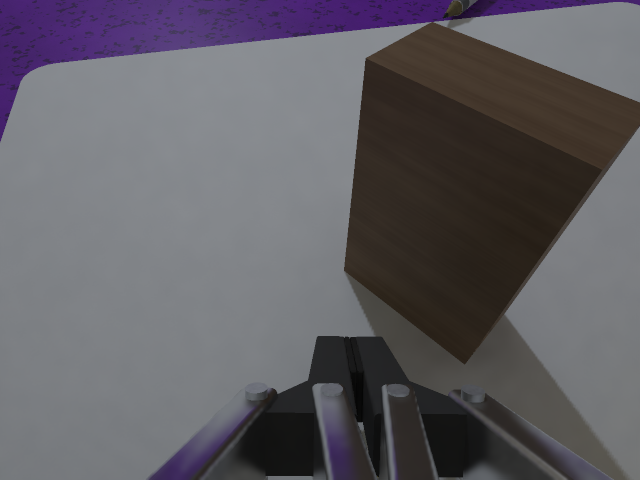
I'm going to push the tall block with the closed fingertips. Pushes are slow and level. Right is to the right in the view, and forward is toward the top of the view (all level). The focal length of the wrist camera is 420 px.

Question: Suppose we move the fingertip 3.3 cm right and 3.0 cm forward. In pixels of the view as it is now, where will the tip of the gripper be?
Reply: [443, 273]

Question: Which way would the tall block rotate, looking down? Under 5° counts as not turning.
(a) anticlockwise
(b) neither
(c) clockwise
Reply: a

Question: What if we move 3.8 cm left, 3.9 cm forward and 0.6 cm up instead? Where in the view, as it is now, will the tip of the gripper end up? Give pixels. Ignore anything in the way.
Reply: [232, 240]
